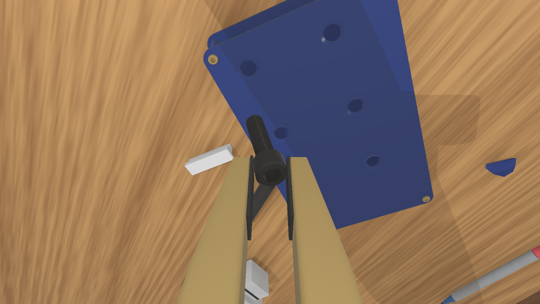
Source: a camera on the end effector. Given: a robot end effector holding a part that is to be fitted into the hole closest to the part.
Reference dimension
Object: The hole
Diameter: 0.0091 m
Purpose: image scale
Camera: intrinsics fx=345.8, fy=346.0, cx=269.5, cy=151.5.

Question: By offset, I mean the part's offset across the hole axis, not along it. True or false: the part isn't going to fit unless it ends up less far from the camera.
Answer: True
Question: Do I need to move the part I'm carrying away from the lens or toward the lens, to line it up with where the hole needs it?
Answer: I need to move it toward the lens.
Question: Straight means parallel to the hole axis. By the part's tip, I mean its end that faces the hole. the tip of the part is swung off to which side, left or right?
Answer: left
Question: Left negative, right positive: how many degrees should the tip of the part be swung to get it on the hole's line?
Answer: 10°
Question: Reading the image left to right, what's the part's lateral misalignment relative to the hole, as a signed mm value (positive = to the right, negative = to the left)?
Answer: +3.2 mm
